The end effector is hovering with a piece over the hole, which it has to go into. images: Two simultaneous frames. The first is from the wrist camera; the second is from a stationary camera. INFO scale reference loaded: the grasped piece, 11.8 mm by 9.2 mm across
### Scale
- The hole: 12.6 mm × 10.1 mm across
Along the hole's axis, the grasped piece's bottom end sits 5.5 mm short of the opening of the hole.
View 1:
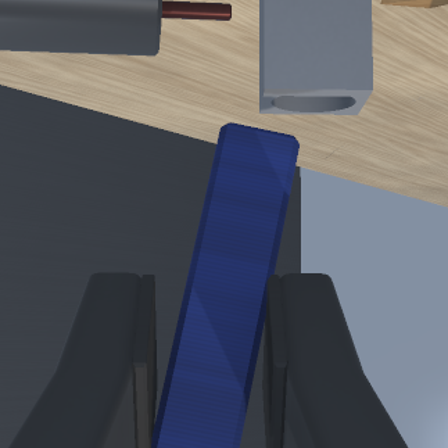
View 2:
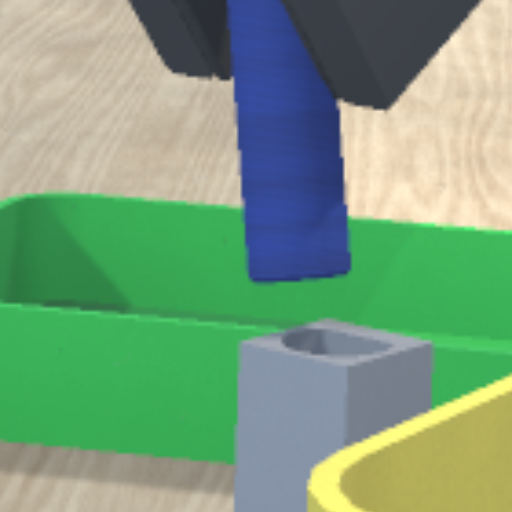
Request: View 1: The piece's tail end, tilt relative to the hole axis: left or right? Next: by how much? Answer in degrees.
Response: 11 degrees left
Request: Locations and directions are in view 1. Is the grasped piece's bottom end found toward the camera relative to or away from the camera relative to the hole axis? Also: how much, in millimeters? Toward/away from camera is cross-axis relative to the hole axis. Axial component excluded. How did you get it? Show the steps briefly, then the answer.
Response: View 1: tip at [260, 134], hole at [313, 102]
View 2: tip at [300, 278], hole at [337, 341]
Let g be the gap along the axis, d the offset away from view 1's camera, and s the offset to the right in view 1
s ≈ -7.8 mm
In view 1 it looks 4.5 mm out along the axis: 0.97 g + 0.24 d + 0.01 s = 4.5
In view 2 it looks -4.5 mm across the axis (right is positive): -0.56 d + 0.83 s = -4.5
Solving: g = 5.6 mm, d = -3.5 mm
Answer: 3.5 mm toward
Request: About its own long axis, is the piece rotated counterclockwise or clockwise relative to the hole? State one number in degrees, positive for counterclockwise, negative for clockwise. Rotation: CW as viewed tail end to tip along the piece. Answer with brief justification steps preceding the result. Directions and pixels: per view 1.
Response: Across its tip, its midline runs from [224, 126] to [296, 141]
Matched to the hole, that would run from [224, 126] to [296, 141]
So it's rolled about 0°
Answer: 0
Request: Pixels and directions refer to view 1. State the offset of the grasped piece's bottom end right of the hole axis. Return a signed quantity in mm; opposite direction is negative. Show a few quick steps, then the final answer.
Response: Tip at [260, 134], hole at [313, 102]
Gap along the axis ≈ 5.5 mm
Pushed straight in, it lands at [260, 97]
Its miss has a component of 53.0 px left
Scale that way ≈ 6.81 px/mm
Offset = 53.0 / 6.81 = 7.8 mm
Answer: -7.8
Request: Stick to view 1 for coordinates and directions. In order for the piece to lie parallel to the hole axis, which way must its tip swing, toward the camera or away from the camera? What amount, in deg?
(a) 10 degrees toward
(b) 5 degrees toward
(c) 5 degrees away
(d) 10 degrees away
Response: b
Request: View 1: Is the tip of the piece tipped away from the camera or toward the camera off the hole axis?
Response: Away
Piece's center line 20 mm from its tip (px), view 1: [232, 268]
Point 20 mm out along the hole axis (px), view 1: [314, 236]
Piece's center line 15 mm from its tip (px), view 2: [290, 147]
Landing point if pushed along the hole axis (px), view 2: [298, 325]
